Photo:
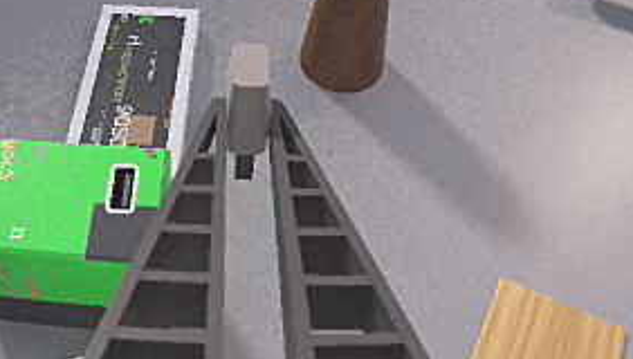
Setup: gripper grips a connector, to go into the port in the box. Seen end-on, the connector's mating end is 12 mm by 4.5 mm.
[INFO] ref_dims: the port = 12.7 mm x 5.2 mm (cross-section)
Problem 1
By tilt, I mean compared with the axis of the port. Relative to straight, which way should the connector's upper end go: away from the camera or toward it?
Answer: Its upper end should go toward the camera.

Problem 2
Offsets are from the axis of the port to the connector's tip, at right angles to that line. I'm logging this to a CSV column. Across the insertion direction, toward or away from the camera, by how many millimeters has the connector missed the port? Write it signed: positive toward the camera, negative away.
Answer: -5.8

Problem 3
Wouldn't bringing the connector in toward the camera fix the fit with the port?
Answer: Yes

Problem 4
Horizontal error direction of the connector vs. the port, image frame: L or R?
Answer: R

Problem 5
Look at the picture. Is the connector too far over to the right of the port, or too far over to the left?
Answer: right
